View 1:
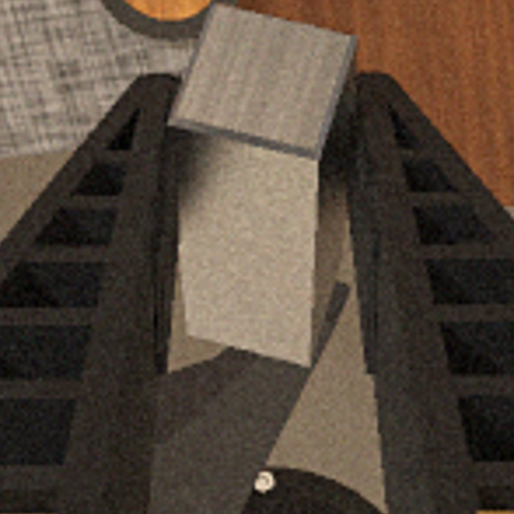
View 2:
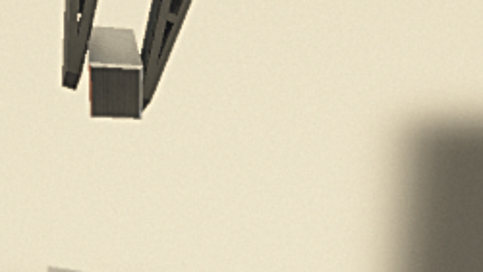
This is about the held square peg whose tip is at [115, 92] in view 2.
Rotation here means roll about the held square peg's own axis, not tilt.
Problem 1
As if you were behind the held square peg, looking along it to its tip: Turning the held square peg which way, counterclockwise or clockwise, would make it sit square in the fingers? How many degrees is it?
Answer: 17° counterclockwise
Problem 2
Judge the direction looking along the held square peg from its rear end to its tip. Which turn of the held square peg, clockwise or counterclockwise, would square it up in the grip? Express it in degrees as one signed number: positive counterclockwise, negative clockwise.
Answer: 17
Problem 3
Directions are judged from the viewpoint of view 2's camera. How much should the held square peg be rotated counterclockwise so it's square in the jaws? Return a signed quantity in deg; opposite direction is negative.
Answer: -17
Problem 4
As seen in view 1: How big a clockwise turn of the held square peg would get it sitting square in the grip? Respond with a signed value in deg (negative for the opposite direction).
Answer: -17
